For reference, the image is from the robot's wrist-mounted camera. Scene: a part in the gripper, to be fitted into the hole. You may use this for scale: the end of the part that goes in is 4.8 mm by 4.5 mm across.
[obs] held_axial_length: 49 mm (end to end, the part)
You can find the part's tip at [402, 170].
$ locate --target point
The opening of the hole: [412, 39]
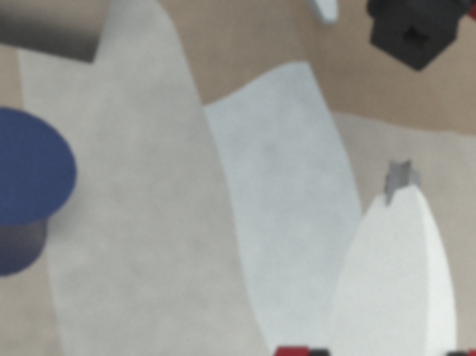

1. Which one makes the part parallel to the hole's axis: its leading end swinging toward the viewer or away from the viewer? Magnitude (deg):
6° toward
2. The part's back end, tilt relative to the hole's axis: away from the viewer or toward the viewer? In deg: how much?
6° toward
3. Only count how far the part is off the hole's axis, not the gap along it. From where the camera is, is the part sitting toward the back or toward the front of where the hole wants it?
back
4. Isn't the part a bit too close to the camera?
No
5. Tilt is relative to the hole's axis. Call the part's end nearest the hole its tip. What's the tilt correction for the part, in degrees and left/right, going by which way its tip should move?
4° right
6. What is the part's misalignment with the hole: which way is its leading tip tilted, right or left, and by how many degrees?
Left, 4 degrees
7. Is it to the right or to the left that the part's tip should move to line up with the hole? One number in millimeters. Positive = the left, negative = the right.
+1.5
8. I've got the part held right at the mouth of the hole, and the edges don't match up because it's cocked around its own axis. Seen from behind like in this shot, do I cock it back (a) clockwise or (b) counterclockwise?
b
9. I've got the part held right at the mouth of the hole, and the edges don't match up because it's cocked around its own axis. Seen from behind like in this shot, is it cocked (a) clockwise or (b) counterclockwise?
a
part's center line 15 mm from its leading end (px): [396, 257]
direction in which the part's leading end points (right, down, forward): [0.05, -0.80, 0.59]
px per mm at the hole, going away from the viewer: 5.0
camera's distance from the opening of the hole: 13.9 cm
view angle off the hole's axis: 45°
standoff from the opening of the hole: 22.5 mm
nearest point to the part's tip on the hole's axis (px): [392, 160]
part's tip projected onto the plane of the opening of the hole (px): [421, 49]
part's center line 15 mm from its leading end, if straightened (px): [387, 263]
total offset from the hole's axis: 2.2 mm
